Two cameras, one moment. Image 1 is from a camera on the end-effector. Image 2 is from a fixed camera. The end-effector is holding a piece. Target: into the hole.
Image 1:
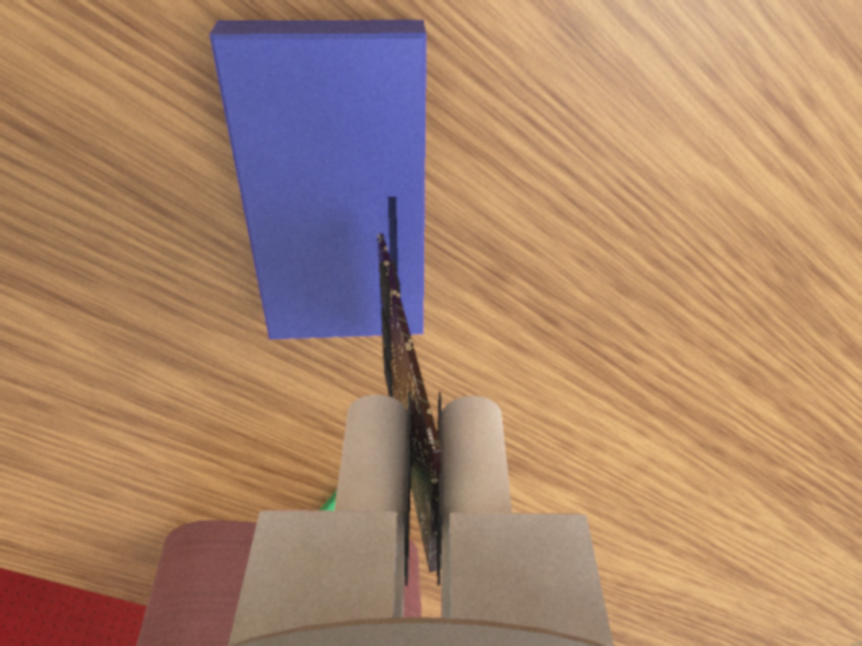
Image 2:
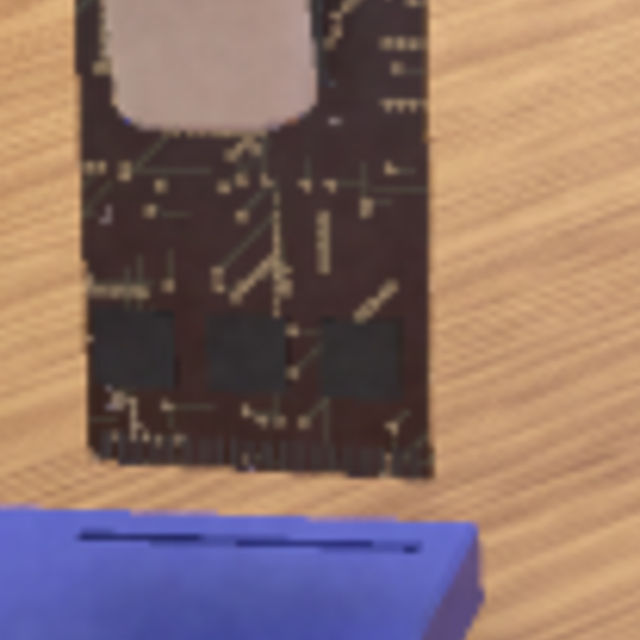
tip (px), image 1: (382, 299)
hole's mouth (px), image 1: (393, 265)
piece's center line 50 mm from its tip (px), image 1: (417, 446)
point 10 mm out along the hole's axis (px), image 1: (394, 286)
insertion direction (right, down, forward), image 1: [-0.07, -0.65, 0.76]
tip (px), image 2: (260, 470)
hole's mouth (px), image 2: (247, 541)
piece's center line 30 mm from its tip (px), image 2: (254, 226)
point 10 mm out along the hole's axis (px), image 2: (241, 466)
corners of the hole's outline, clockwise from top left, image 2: (81, 531), (422, 543), (417, 551), (76, 539)
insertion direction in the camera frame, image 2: [0.08, 0.89, 0.44]
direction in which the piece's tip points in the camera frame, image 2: [0.02, 0.95, 0.33]
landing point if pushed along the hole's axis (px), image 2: (267, 553)
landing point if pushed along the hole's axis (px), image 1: (382, 275)
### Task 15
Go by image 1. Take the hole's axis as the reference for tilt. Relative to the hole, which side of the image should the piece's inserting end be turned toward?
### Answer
Right
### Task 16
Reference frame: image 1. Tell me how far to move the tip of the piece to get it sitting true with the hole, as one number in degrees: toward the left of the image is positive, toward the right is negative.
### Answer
-8°
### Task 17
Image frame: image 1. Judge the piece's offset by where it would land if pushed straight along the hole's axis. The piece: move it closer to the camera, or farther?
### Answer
Closer
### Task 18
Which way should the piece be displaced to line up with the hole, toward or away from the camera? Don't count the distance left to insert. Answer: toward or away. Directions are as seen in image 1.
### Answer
toward
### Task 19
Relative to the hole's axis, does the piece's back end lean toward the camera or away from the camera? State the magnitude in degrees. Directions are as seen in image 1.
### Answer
away, 1°
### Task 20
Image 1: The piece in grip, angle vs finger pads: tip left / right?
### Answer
left
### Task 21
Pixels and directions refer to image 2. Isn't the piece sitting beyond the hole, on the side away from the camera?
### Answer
No
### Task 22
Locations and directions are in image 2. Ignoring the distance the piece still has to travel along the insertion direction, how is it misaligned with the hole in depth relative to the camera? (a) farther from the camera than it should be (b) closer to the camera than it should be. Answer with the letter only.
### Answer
b
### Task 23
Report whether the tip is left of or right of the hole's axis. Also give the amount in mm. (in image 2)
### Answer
right, 2.2 mm
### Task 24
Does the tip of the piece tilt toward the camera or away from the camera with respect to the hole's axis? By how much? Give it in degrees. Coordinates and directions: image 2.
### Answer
toward, 7°
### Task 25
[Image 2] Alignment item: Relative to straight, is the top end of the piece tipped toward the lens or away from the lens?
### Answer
The top end is tipped 7° away from the lens.
